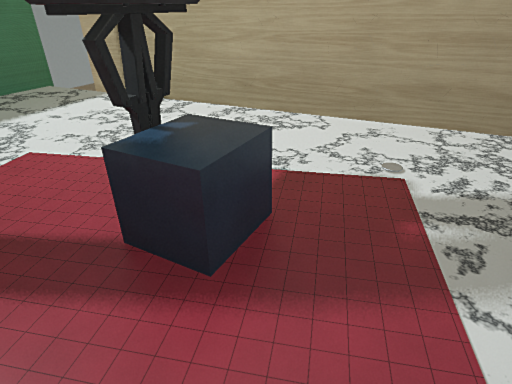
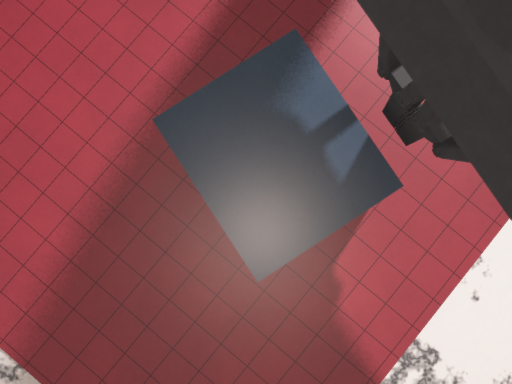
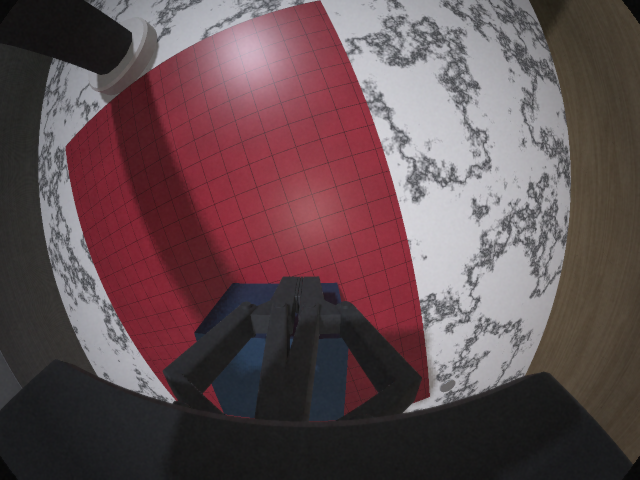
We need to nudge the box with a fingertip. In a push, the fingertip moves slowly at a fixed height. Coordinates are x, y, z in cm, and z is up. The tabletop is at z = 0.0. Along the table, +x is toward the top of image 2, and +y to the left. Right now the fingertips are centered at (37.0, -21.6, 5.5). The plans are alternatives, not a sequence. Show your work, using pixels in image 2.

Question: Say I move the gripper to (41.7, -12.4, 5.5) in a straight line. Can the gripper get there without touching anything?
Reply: Path of the gripper's tip: (401, 123) to (219, 34)
Height above the table: 5.5 cm to 5.5 cm
After 3.7 cm, a finger hits the box at (325, 93).
Answer: No

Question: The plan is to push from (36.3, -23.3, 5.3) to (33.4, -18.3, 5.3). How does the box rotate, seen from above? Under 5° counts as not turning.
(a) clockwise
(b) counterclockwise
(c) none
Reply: Center of mass: (274, 165)
Path: (433, 138) to (336, 194)
Looking along the push, its line passes 3.0 cm left of the center of mass.
Pushing on the left turns it clockwise.
Answer: a

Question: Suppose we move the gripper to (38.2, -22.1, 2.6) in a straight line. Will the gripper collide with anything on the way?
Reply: Path of the gripper's tip: (401, 123) to (397, 113)
Height above the table: 5.5 cm to 2.6 cm
Nothing is in the way.
Answer: No.
